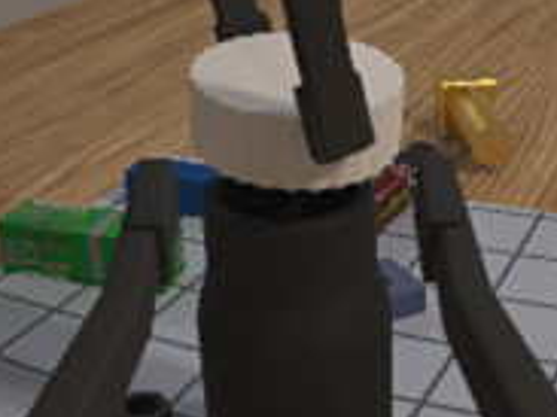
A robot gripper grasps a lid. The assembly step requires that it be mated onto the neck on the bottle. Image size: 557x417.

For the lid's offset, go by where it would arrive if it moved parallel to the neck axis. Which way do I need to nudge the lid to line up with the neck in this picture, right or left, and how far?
Left, 2.2 mm
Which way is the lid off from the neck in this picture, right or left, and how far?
Right, 2.2 mm
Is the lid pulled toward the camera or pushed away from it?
pulled
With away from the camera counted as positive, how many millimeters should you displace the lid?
7.7 mm
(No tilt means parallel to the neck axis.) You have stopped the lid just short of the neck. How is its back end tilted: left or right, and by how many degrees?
Right, 4.0°
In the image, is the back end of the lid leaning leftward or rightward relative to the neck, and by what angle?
Rightward, 4.0°
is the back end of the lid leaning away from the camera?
no
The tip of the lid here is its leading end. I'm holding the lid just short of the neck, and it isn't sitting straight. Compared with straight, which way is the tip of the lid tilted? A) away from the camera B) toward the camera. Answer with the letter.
A
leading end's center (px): [294, 138]
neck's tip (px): [288, 189]
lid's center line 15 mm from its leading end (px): [296, 80]
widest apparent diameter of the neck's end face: 169 px
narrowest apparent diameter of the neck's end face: 68 px
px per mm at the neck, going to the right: 4.0
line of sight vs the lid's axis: 62.8 degrees
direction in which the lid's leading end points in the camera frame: [-0.03, 0.93, 0.36]
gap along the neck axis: 16.6 mm
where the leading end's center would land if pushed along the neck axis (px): [297, 201]
